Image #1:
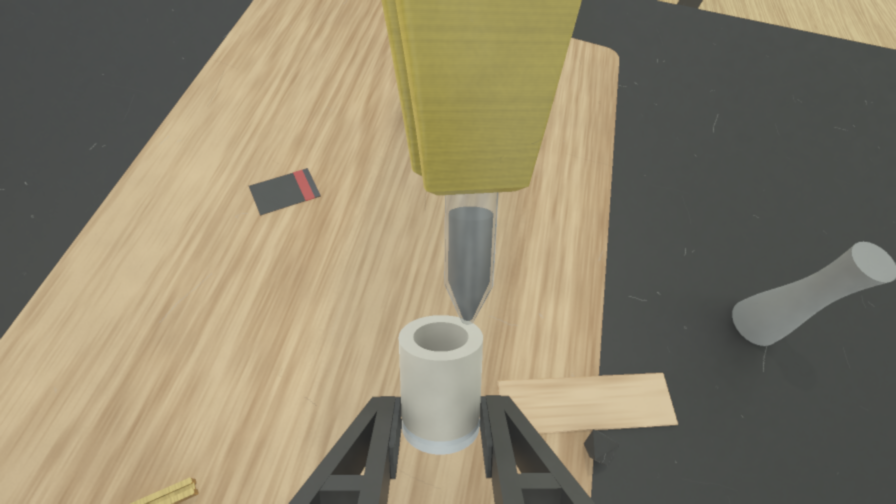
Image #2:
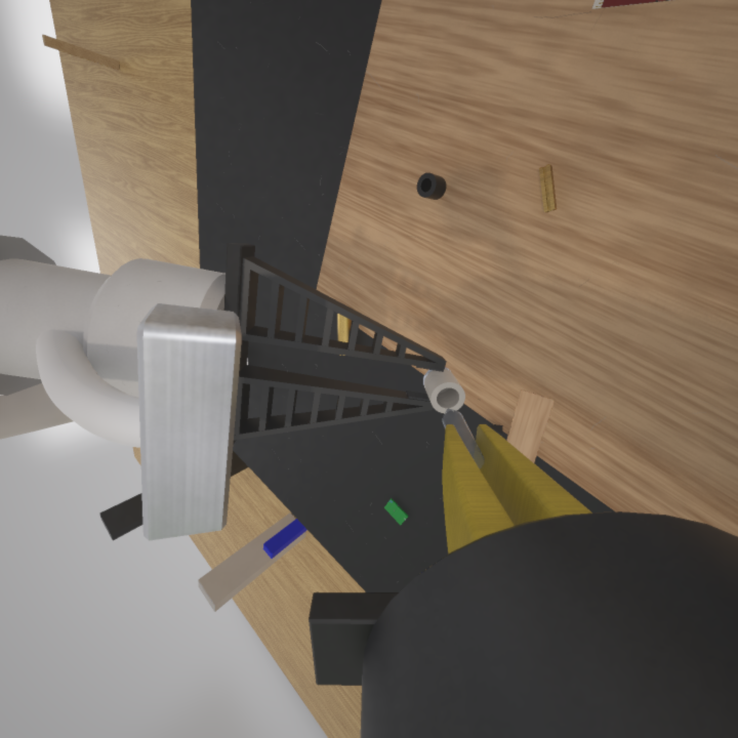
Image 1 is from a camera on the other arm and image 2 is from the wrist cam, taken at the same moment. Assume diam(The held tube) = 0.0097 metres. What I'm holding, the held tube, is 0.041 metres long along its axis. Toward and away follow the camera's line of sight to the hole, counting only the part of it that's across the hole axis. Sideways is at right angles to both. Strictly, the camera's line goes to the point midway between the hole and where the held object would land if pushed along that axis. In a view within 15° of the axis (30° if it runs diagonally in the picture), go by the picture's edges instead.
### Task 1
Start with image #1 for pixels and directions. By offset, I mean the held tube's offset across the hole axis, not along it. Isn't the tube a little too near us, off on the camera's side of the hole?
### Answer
No

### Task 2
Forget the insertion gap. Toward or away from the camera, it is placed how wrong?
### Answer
Too far away from the camera

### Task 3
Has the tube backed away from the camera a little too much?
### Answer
Yes

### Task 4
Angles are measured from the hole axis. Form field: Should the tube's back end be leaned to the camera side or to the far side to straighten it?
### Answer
The back end should be leaned 1.5° to the far side.

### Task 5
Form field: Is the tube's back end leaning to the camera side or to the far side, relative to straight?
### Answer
The back end leans 1.5° to the camera side.

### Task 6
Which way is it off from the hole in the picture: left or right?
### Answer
Right

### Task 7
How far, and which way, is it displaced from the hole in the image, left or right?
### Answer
5.4 mm right
